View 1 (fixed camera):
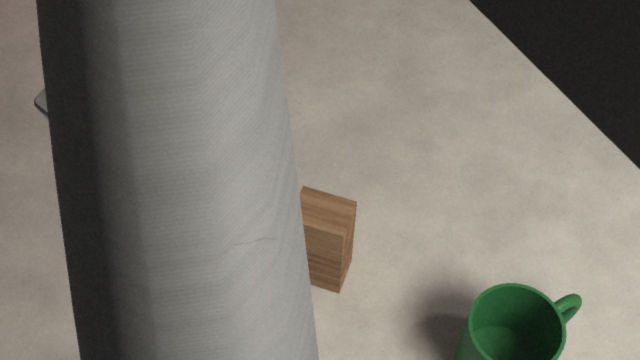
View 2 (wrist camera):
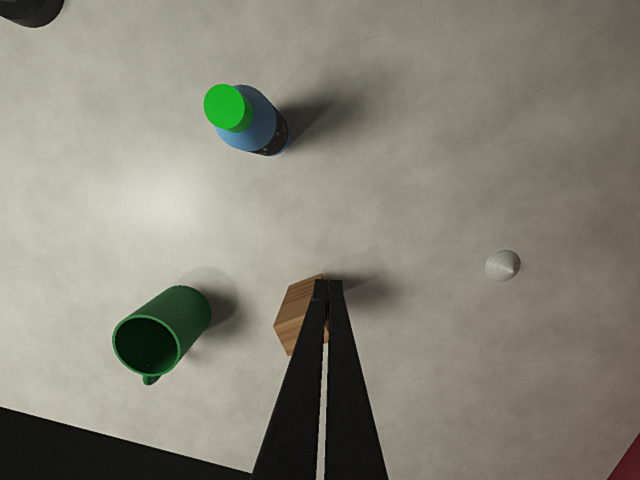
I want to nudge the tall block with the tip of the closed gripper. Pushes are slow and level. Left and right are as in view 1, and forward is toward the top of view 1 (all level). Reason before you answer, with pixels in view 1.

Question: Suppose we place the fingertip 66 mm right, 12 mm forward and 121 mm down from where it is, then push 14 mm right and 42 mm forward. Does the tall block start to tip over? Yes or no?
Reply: Center of mass: (321, 241)
Path: (308, 264) to (325, 220)
The push is 73 mm up, and the edge of the base is 17 mm past the center of mass.
Tipping takes table friction over about 0.2, and most tables have more.
Answer: Yes
